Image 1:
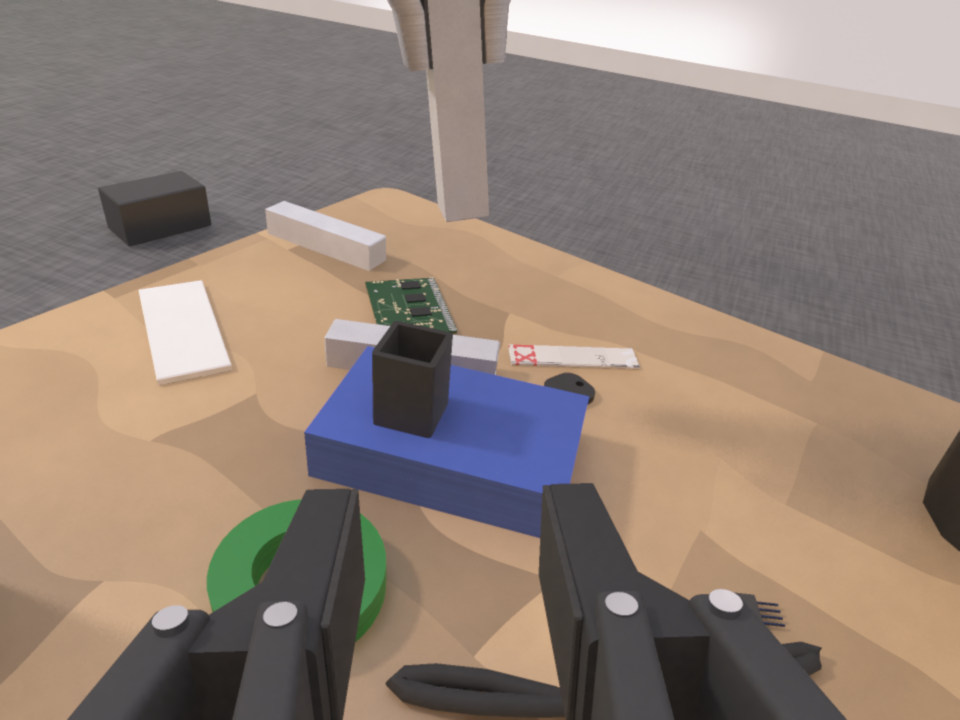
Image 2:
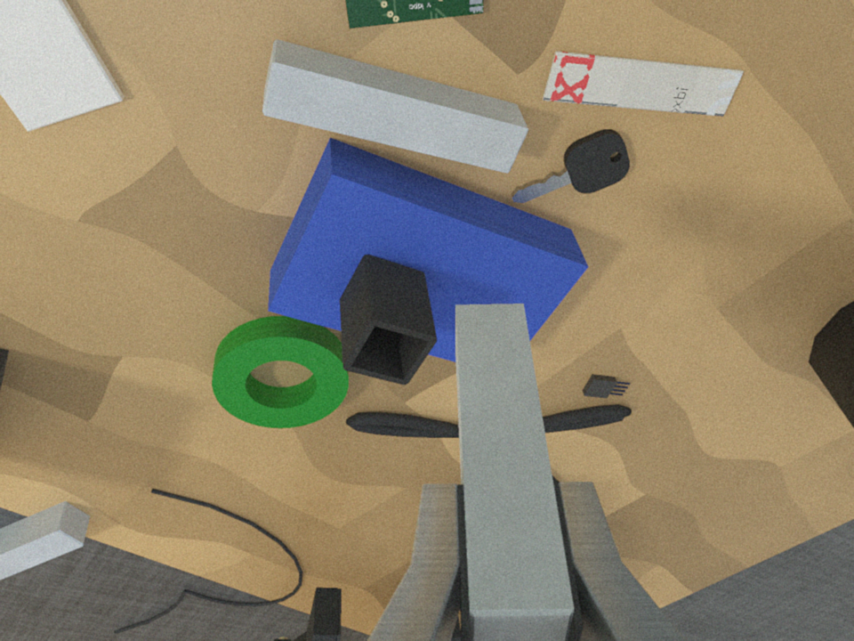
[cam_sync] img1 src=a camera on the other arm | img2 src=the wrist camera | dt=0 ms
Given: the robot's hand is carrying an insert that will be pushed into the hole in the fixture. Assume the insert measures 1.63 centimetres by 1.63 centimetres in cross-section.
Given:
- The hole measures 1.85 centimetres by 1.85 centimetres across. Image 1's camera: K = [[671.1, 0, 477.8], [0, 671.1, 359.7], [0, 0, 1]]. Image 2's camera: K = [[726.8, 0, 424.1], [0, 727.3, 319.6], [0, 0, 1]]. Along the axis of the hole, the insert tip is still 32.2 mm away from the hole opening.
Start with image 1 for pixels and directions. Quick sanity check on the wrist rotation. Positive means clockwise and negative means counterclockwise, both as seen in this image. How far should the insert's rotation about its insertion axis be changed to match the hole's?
28°
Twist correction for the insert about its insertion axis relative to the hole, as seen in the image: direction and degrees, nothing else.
clockwise 28°
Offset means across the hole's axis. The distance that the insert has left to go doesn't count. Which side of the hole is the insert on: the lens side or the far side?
the far side
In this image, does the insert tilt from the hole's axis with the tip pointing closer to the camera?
yes
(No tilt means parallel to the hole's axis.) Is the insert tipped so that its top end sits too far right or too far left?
left
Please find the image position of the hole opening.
(413, 343)
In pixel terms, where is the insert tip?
(463, 212)
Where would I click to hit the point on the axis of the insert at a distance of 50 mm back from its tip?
(453, 71)
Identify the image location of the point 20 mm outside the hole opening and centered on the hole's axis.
(415, 294)
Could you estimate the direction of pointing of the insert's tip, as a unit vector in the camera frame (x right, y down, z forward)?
[0.05, 0.83, 0.56]
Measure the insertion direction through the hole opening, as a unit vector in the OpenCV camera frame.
[-0.08, 0.81, 0.59]
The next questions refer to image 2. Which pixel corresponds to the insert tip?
(488, 328)
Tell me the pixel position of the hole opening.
(389, 353)
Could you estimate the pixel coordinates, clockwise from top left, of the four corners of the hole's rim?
(374, 325), (429, 341), (403, 379), (350, 366)
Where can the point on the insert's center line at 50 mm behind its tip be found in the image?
(504, 494)
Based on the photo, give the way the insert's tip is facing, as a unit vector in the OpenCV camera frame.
[0.00, -0.63, 0.77]
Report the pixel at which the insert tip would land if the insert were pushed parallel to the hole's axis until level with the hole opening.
(467, 249)
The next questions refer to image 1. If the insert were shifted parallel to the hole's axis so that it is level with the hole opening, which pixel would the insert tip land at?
(457, 286)
